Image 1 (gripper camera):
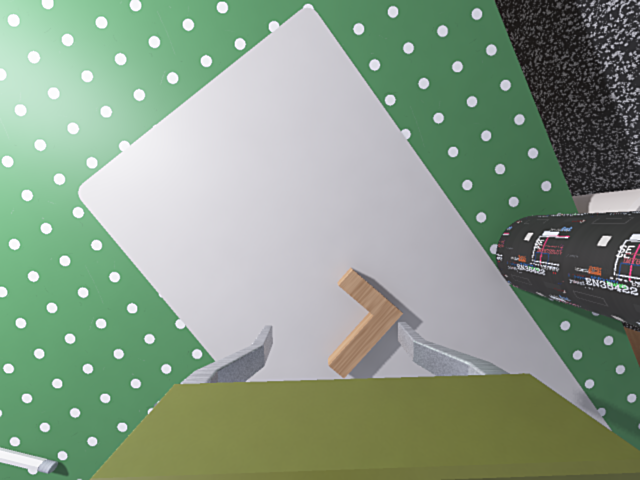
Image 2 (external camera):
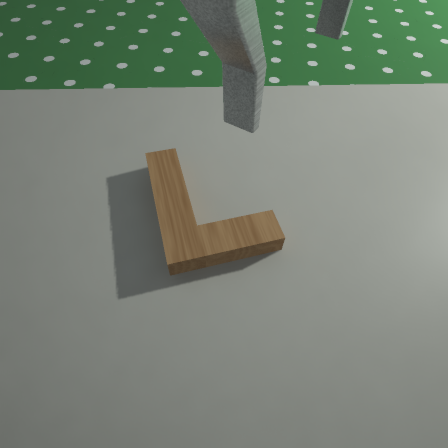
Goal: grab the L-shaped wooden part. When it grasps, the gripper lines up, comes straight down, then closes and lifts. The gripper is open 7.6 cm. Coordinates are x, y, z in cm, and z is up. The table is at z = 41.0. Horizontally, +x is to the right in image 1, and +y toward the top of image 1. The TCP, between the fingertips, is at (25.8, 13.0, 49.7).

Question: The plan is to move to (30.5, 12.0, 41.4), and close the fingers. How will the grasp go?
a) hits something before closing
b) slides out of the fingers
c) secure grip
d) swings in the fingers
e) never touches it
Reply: c

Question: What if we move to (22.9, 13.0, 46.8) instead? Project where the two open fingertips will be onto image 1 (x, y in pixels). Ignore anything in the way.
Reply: (241, 315) and (345, 312)

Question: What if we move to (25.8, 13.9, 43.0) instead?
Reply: (286, 288) and (371, 286)

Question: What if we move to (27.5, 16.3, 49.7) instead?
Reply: (300, 280) and (427, 277)

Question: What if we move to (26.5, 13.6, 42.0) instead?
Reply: (295, 287) and (375, 285)

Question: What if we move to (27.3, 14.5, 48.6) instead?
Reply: (299, 302) and (415, 299)

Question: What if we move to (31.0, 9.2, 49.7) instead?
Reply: (358, 393) and (480, 389)

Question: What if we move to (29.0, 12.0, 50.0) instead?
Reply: (326, 351) and (452, 347)

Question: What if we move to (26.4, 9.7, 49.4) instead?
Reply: (284, 383) and (405, 379)
